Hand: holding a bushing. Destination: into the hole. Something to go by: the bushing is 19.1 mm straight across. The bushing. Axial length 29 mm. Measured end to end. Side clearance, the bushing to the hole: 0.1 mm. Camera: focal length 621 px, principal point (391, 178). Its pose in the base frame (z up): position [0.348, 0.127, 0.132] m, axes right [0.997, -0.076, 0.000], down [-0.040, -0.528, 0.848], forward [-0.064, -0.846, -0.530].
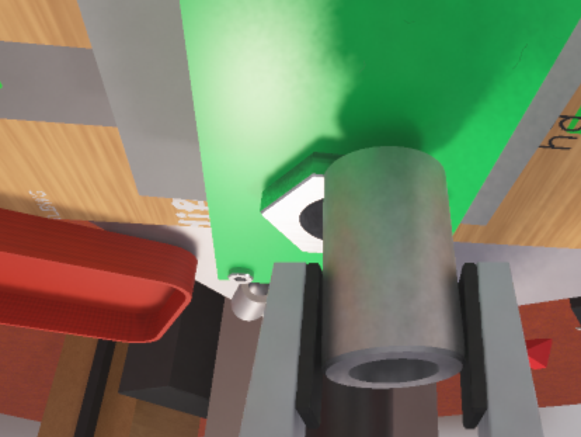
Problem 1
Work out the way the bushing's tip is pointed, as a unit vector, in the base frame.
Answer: [-0.05, 0.01, -1.00]
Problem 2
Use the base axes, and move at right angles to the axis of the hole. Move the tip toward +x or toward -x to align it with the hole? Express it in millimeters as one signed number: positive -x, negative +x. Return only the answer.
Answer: 7.1
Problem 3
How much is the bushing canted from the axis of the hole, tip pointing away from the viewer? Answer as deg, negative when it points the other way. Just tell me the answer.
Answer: -0.1
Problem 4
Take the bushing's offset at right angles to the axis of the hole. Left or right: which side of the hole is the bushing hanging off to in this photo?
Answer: right
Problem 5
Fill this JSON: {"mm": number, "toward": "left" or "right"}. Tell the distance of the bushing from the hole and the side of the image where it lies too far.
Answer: {"mm": 5.2, "toward": "right"}
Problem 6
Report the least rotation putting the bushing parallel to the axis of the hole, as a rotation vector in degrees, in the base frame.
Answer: [0, -3, 0]
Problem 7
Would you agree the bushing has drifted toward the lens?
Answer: Yes
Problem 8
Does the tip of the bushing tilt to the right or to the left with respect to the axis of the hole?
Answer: Left
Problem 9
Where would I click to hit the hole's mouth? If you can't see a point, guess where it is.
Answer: (352, 222)
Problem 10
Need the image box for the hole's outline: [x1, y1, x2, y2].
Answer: [298, 194, 406, 245]
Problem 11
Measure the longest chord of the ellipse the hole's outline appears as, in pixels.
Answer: 108 px
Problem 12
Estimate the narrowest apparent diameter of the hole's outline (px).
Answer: 51 px
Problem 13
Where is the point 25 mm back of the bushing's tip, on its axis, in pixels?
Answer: (392, 339)
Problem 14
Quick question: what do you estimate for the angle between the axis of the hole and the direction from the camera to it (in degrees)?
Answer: 62.1°
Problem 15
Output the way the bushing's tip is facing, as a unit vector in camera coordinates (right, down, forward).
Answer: [-0.05, -0.85, 0.53]
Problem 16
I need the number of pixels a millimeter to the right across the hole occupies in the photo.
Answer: 5.6
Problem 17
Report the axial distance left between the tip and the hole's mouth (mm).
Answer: 1.5 mm
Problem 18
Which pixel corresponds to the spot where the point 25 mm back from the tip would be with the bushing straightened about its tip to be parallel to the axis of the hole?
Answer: (383, 339)
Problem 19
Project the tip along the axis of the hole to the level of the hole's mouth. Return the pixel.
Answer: (384, 172)
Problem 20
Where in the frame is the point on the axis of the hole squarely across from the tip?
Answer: (352, 229)
